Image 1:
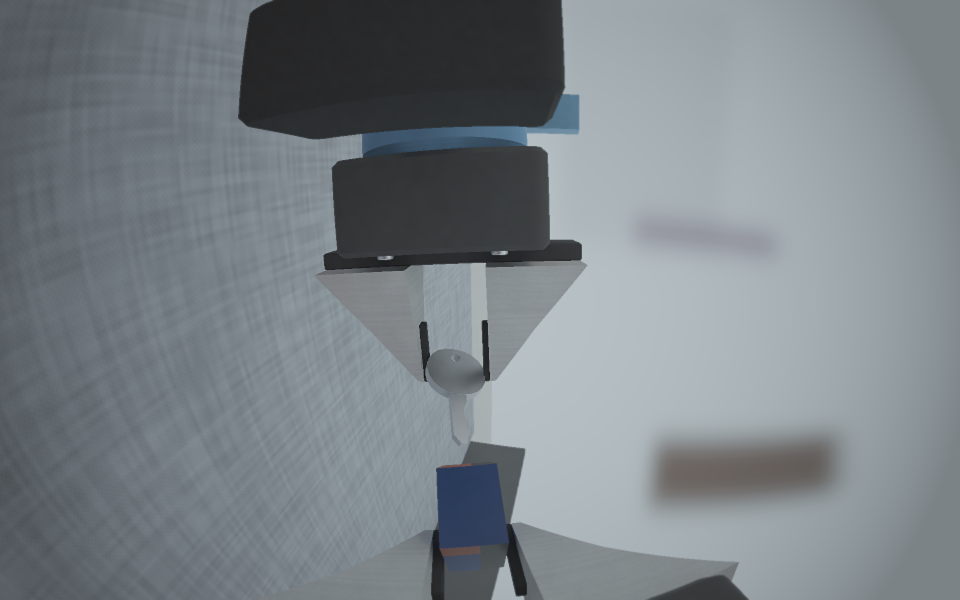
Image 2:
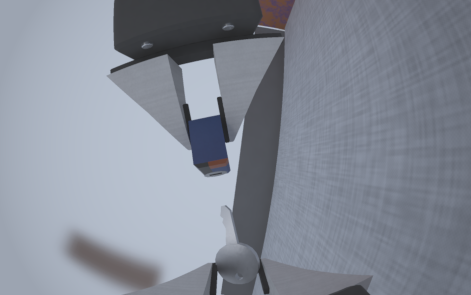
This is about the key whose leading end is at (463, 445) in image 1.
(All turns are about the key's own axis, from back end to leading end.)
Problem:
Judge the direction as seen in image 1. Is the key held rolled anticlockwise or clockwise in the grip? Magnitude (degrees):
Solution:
clockwise, 22 degrees
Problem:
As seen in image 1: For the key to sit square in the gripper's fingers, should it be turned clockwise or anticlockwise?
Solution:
anticlockwise
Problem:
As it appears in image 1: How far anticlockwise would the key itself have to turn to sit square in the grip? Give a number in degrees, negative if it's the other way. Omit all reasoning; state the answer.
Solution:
22
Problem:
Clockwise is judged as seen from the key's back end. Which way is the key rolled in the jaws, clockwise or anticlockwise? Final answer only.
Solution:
anticlockwise
